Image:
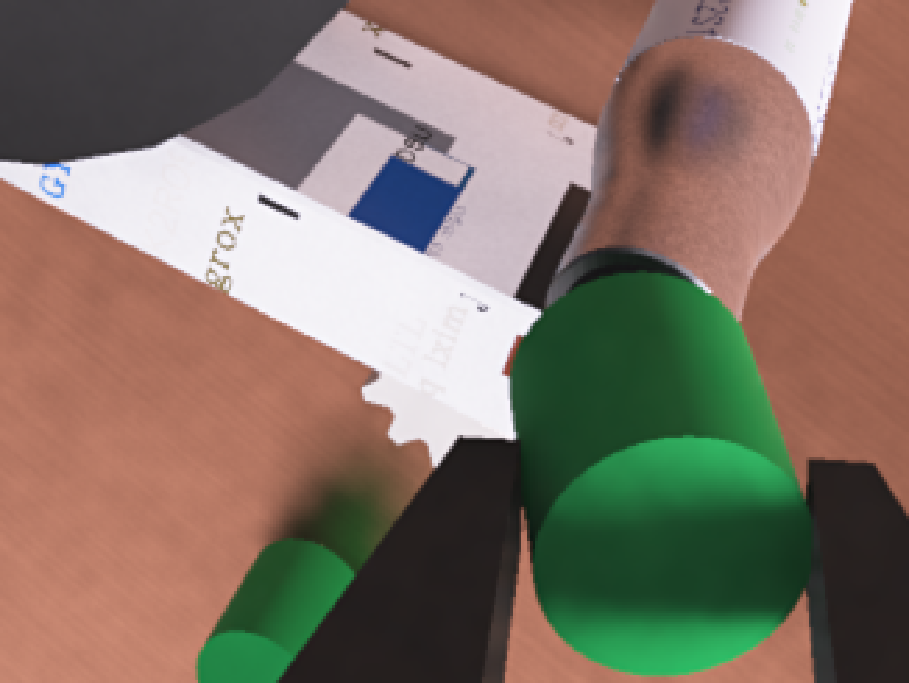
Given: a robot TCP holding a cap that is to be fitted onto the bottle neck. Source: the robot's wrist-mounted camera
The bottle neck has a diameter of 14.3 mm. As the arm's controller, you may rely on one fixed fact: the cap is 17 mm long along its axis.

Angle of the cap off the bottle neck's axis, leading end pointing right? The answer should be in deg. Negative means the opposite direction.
-21
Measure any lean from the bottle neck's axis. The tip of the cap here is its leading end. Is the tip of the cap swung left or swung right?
It's swung left.
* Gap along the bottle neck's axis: 4.9 mm
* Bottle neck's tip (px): [634, 333]
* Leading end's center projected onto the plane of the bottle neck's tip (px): [645, 337]
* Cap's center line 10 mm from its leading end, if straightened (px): [596, 472]
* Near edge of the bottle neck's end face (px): [662, 257]
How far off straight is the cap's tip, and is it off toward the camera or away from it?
7°, away from the camera
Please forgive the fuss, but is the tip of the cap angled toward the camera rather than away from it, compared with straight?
No
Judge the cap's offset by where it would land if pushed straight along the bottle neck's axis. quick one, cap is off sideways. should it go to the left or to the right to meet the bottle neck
to the left
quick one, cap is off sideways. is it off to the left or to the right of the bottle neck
to the right
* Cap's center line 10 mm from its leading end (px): [654, 475]
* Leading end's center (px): [630, 377]
